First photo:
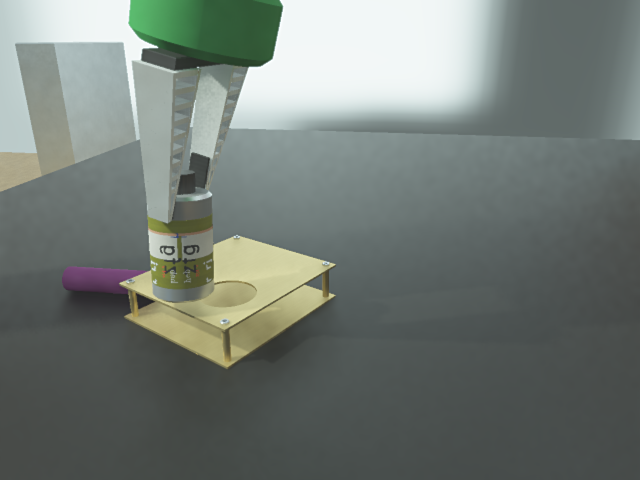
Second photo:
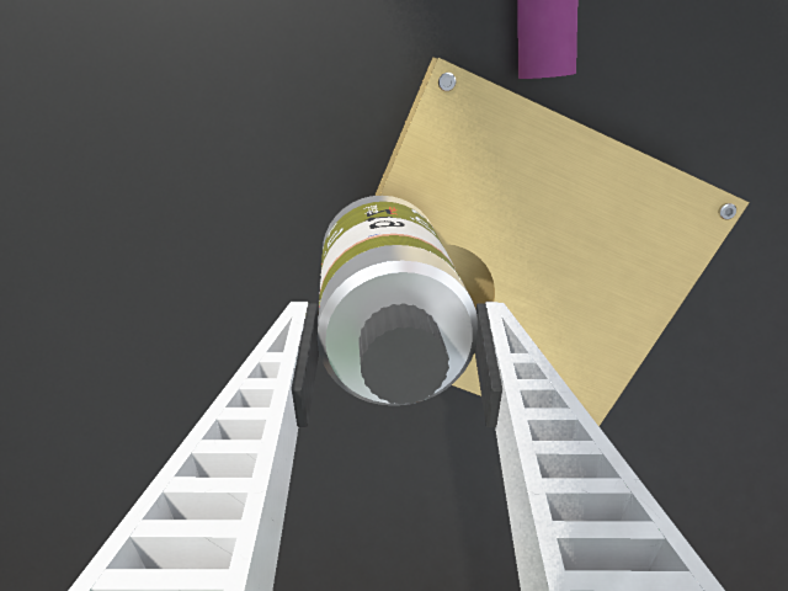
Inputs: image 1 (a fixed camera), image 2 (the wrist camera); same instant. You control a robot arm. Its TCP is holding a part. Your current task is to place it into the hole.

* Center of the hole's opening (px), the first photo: x=227, y=293
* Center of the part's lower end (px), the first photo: x=184, y=292
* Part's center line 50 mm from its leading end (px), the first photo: x=180, y=217
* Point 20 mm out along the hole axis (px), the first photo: x=225, y=266
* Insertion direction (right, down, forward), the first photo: [0.00, 0.93, 0.37]
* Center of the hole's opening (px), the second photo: x=440, y=295
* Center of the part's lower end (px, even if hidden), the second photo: x=380, y=250
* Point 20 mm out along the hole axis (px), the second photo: x=445, y=318
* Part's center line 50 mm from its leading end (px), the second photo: x=393, y=312
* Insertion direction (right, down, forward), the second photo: [0.00, -0.38, 0.92]
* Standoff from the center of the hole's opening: 0.0093 m
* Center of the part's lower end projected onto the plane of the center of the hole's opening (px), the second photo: x=380, y=242
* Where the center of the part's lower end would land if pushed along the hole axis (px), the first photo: x=185, y=305

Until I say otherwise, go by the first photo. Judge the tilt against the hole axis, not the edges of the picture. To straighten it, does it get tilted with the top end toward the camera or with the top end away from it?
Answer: Top toward

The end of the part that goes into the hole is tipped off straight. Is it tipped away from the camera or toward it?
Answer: toward

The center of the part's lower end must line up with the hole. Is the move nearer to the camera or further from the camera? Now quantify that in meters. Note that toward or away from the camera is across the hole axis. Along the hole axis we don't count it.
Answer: Further, 0.0103 m

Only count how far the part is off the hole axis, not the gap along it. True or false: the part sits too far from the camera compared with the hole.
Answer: False
